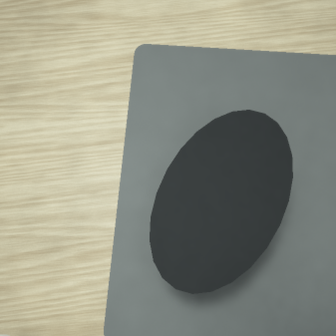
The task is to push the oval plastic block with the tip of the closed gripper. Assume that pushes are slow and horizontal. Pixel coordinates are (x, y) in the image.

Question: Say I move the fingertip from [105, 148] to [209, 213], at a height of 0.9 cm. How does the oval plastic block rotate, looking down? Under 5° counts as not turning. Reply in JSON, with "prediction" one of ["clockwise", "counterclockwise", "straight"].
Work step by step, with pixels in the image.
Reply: In the image, it goes mostly right.
The center of mass is at [219, 202].
The push's line passes below the center of mass.
Pushing right, below the center of mass, turns it counterclockwise.
Answer: {"prediction": "counterclockwise"}
